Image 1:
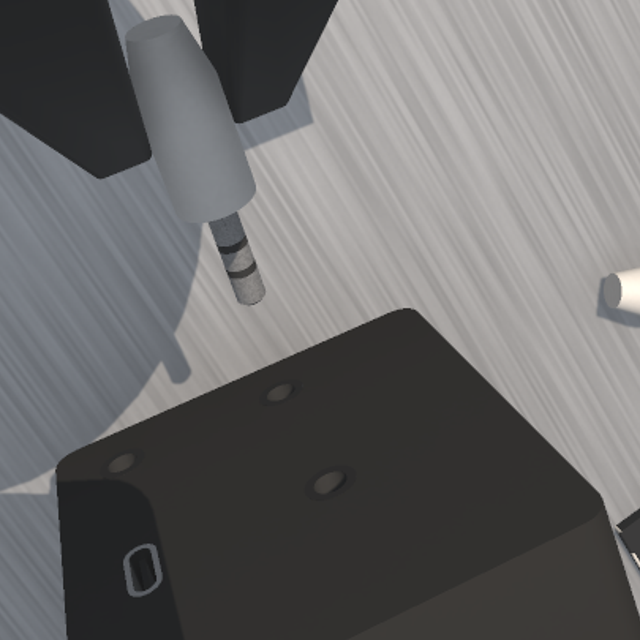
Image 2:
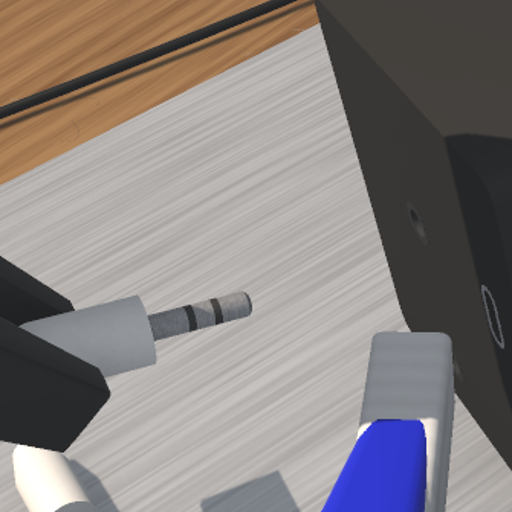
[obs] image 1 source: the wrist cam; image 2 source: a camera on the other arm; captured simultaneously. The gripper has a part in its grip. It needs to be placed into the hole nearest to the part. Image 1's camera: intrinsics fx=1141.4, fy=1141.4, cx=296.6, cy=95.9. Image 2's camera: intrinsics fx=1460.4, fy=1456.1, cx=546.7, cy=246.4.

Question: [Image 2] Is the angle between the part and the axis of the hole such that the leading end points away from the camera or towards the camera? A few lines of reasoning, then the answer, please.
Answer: If it were straight, the part would be seen about 85° from end-on
It's seen about 78° from end-on
Its tail end leans 85 - 78 = 7° towards the camera, so its leading end points away from the camera
So: away
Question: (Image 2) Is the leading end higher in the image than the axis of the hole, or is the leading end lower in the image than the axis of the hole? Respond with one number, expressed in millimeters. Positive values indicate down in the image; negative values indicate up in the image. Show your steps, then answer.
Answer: Leading end at x=249, y=302, hole at x=417, y=223
Gap along the axis ≈ 25.6 mm
Pushed straight in, it lands at x=420, y=228
Its miss has a component of 5.7 px down in the image
Scale that way ≈ 7.16 px/mm
Offset = 5.7 / 7.16 = 0.8 mm
So: 0.8
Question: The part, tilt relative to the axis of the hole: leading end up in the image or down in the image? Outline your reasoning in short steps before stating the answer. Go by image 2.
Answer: Leading end at x=249, y=302
20 mm back along its center line: x=99, y=341
If it were straight, that would be at x=106, y=364
The difference has a component of 23.9 px up in the image
At about 7.7 px/mm, that's 23.9 / 7.7 = 3.1 mm
Its tail end leans asin(3.1 / 20) = 9° that way, so its leading end points down in the image
So: down
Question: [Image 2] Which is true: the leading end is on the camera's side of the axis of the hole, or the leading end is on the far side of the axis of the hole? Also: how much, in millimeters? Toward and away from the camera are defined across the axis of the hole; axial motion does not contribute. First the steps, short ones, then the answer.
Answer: Image 2: leading end at x=249, y=302, hole at x=417, y=223
Image 1: leading end at x=252, y=298, hole at x=330, y=482
Let g be the gap along the axis, d the offset away from image 2's camera, and s the offset downward in image 2
s ≈ 0.8 mm
In image 2 it looks 24.9 mm out along the axis: 0.98 g + 0.21 d = 24.9
In image 1 it looks -0.9 mm across the axis (right is positive): 0.74 d - 0.67 s = -0.9
Solving: g = 25.5 mm, d = -0.5 mm
So: camera's side, 0.5 mm
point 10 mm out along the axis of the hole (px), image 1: x=303, y=412
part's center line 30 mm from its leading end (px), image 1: x=169, y=72
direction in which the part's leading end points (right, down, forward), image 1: [0.28, 0.87, 0.42]
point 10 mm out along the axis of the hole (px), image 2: x=352, y=251
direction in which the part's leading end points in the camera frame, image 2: [0.88, -0.24, 0.40]
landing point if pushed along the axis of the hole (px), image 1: x=323, y=484
